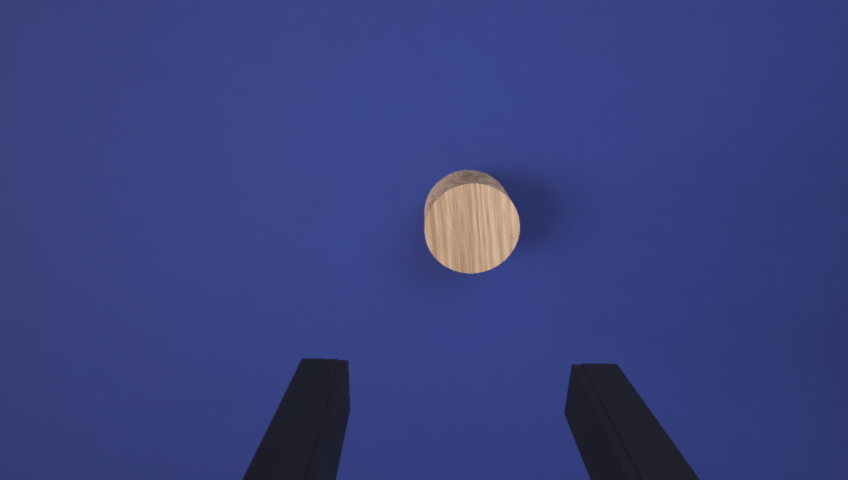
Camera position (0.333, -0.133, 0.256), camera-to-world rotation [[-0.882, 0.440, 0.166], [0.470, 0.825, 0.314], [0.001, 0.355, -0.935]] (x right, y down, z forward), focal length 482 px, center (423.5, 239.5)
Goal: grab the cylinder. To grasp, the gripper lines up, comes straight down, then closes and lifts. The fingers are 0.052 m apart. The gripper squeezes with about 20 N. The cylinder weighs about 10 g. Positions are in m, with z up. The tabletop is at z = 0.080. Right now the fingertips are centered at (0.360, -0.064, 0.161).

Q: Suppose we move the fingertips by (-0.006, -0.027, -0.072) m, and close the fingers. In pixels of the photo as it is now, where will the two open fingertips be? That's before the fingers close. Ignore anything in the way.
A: (354, 194) and (499, 197)

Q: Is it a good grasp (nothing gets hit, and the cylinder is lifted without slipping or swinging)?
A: No.
